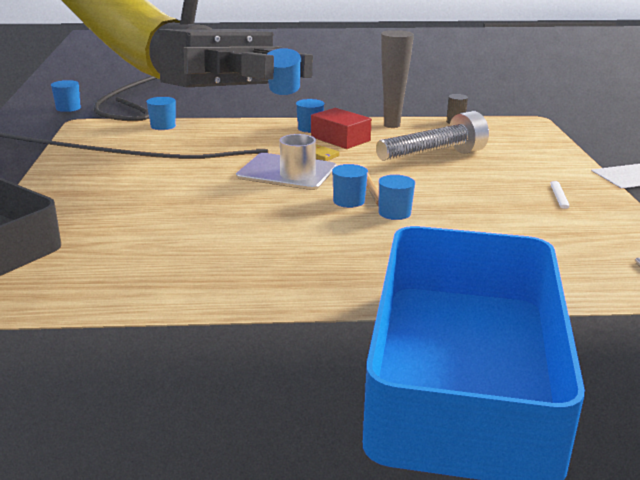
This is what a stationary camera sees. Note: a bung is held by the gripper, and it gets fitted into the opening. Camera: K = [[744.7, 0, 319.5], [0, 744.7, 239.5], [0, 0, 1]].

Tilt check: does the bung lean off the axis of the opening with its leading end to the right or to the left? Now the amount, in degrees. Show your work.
Leading end at (284, 86)
20 mm back along its center line: (283, 65)
If it were straight, that would be at (284, 62)
The difference has a component of 1.1 px to the left
At about 1.22 px/mm, that's 1.1 / 1.22 = 0.9 mm
Its upper end leans asin(0.9 / 20) = 3° that way, so its leading end points to the right
Final answer: right, 3°

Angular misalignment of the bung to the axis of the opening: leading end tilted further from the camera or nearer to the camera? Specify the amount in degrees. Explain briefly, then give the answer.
If it were straight, the bung would be seen about 74° from end-on
It's seen about 56° from end-on
Its upper end leans 74 - 56 = 18° nearer to the camera, so its leading end points further from the camera
Final answer: further, 18°

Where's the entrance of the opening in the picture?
(297, 140)

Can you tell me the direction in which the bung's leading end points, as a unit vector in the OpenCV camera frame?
[0.02, 0.70, 0.71]

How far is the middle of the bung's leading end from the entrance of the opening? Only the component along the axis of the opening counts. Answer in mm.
44.5 mm

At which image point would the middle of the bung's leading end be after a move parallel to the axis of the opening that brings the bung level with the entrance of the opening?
(284, 136)
